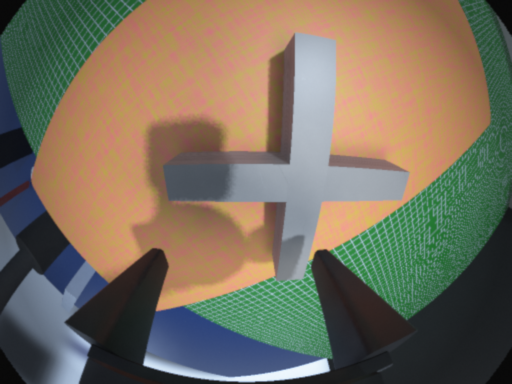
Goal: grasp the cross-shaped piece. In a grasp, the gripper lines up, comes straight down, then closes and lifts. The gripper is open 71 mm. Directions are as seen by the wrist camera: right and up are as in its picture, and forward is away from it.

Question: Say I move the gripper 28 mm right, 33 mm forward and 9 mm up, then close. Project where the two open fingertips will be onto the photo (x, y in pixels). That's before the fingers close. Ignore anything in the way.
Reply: [230, 229] and [337, 226]

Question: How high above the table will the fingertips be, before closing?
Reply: 11 mm

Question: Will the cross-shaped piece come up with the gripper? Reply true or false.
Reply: true
